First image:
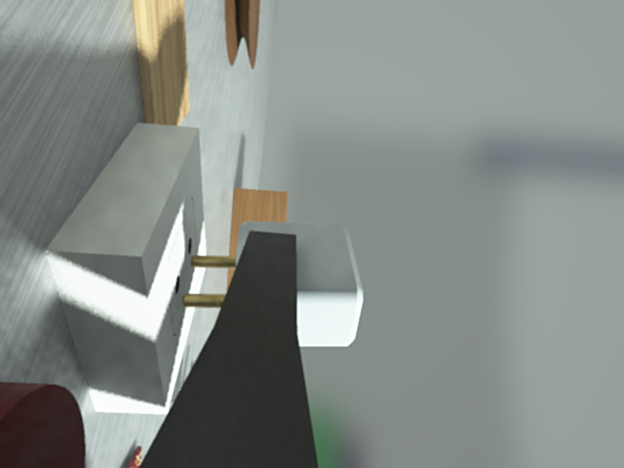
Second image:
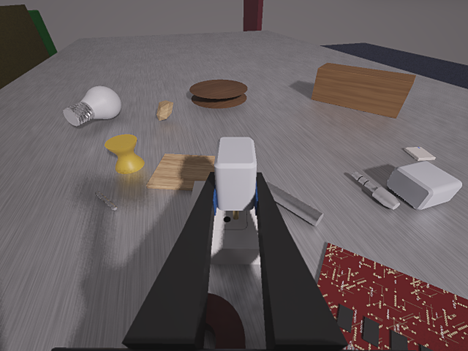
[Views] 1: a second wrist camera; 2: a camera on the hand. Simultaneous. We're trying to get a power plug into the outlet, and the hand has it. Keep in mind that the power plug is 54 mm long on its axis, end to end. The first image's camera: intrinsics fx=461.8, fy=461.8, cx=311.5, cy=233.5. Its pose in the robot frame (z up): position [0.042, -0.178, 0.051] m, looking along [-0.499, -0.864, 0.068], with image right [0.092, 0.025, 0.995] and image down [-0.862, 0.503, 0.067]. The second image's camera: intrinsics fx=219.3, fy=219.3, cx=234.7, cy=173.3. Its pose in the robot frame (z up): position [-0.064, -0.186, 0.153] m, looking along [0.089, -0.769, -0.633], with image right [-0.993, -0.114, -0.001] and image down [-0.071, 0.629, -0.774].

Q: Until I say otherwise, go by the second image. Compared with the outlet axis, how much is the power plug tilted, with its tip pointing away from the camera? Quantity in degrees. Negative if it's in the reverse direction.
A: -4

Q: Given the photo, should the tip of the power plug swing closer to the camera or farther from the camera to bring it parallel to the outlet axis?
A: Farther

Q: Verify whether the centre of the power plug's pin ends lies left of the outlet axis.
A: No

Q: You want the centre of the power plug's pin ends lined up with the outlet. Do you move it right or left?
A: Left

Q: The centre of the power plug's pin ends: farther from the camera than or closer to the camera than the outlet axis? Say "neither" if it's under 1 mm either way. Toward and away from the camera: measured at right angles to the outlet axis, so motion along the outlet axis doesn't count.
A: neither

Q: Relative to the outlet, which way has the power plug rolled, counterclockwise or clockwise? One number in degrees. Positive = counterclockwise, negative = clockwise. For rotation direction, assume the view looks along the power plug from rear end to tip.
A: 0
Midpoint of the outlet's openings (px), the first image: (184, 264)
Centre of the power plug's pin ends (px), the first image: (188, 280)
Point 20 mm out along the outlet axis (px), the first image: (246, 268)
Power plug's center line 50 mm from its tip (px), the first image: (338, 282)
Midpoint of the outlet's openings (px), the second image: (227, 209)
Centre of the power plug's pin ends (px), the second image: (235, 209)
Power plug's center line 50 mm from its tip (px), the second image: (235, 154)
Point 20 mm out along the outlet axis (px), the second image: (226, 191)
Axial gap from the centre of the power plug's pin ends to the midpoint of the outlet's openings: 0.8 mm
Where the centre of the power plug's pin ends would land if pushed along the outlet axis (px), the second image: (235, 209)
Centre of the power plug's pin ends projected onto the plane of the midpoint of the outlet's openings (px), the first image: (185, 279)

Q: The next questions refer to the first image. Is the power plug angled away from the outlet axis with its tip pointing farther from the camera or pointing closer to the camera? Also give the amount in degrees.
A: Closer, 2 deg

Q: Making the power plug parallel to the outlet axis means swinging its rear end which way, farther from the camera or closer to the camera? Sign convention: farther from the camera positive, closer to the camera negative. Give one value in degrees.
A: -2
